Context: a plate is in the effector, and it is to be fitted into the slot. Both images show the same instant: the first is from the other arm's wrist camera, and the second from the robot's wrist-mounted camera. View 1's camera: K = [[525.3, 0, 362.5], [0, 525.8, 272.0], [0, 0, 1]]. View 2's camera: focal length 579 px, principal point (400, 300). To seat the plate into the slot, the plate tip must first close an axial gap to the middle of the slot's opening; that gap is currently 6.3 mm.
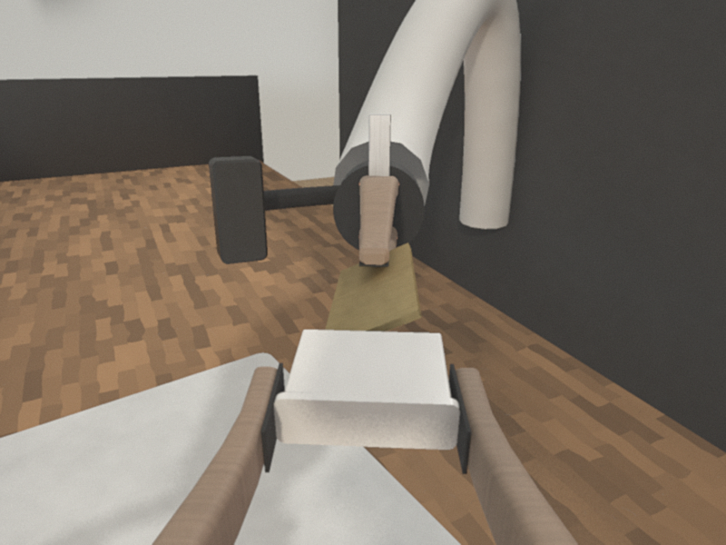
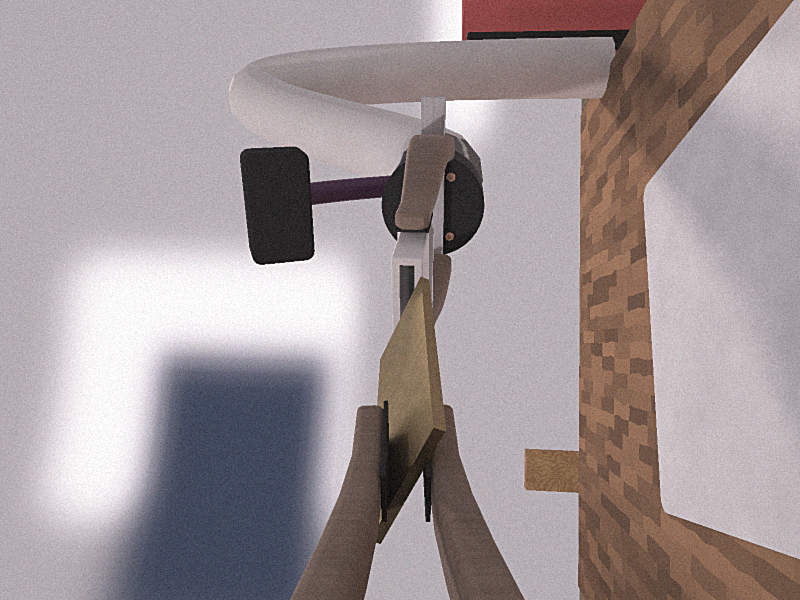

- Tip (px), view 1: (370, 333)
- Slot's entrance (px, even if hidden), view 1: (371, 345)
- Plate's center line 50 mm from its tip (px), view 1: (374, 279)
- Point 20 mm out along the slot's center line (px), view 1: (373, 313)
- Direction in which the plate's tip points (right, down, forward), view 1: [-0.04, 0.31, -0.95]
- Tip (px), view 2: (403, 320)
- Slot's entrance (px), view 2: (407, 313)
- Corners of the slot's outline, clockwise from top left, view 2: (399, 265), (414, 265), (414, 358), (400, 358)
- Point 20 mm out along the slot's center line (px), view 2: (400, 342)
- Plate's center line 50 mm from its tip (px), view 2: (404, 411)
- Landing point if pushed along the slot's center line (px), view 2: (405, 311)
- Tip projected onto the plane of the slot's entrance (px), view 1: (369, 344)
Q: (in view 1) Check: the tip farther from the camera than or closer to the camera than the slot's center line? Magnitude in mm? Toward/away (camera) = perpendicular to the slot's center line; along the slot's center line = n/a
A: Closer, 0.5 mm
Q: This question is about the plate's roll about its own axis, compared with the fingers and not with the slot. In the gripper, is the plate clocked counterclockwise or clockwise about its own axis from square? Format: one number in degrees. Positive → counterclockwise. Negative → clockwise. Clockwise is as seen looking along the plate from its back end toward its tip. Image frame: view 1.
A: -24.5
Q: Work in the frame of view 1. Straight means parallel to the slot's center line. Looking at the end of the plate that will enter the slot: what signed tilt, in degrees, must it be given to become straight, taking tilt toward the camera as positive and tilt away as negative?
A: -6.2°
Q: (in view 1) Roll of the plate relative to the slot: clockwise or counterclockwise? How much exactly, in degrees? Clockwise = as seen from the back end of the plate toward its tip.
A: Clockwise, 24.5°
